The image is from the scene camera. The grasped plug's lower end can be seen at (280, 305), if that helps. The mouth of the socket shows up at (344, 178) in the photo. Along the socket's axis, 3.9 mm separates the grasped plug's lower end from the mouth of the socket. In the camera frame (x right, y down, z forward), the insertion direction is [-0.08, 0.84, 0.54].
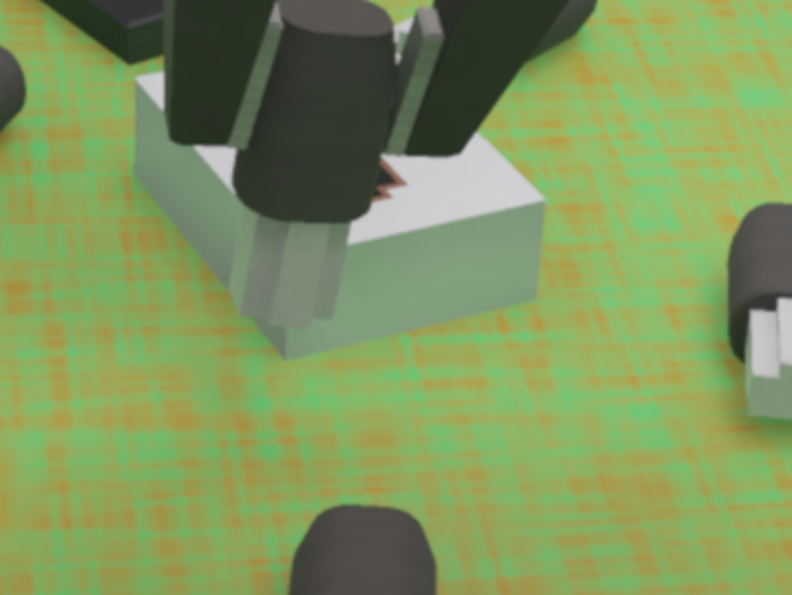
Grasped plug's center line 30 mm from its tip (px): (321, 84)
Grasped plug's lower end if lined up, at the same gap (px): (346, 153)
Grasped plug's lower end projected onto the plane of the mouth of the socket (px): (279, 331)
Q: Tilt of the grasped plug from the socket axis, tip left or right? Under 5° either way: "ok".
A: Left
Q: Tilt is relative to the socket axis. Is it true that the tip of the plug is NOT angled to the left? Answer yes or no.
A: no
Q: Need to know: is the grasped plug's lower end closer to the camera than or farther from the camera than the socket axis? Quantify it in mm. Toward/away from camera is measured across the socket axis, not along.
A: Closer, 37.0 mm
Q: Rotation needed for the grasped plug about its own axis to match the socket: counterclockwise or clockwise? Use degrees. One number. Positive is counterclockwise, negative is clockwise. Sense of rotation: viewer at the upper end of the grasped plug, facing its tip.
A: 13
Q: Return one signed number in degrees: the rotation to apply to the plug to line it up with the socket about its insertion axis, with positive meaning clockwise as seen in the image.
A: -13
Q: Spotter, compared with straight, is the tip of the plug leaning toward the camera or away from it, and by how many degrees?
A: Toward the camera, 4°
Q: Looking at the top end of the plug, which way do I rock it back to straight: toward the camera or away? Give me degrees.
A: Toward the camera, 4°
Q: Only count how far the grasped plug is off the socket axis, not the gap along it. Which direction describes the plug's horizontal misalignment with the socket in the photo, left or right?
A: Left
